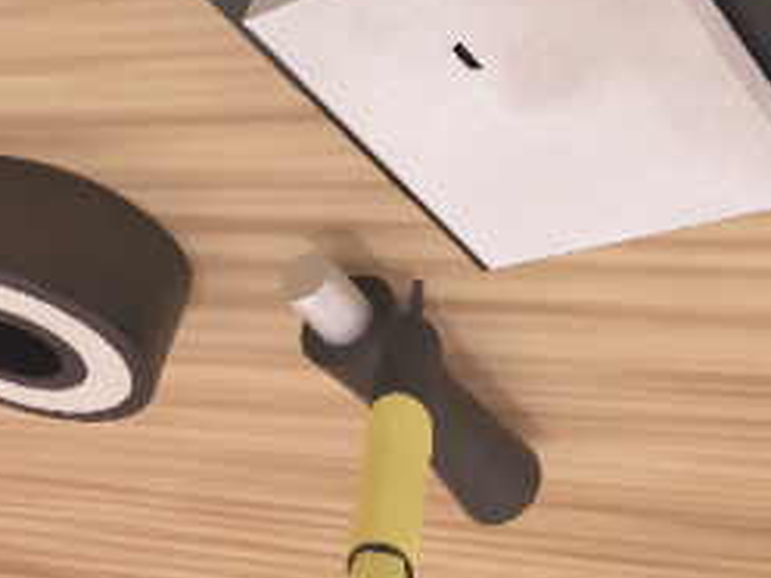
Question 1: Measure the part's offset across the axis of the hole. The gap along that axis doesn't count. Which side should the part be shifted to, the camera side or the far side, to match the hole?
The camera side, 3.9 mm.

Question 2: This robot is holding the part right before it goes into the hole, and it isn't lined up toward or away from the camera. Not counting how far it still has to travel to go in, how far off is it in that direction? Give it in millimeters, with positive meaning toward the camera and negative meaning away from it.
-3.9 mm

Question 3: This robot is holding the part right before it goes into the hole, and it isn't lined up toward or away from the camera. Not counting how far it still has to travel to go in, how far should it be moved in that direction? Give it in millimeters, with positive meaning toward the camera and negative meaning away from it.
+3.9 mm

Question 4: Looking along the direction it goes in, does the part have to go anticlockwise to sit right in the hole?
Yes

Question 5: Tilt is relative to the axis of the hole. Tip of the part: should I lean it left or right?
Right.

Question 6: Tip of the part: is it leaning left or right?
Left.

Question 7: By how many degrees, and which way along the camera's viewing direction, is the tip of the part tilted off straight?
6° away from the camera

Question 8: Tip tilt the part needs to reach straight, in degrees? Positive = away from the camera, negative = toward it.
-6°

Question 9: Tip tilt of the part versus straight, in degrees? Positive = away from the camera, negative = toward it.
+6°

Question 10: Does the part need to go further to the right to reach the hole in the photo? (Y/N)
N
